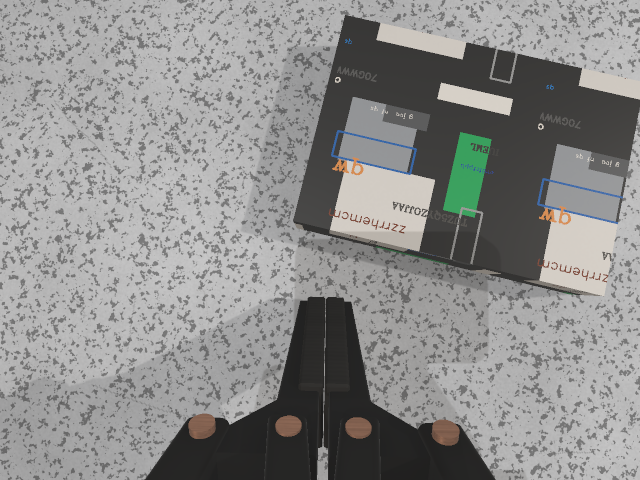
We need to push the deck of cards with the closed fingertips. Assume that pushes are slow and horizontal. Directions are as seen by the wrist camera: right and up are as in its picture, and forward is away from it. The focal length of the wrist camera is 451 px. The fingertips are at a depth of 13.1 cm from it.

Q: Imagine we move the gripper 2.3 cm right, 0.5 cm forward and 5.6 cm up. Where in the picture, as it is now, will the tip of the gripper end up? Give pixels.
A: [401, 132]

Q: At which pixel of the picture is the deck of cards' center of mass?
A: [461, 159]

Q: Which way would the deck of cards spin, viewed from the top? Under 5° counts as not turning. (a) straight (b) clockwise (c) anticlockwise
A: b
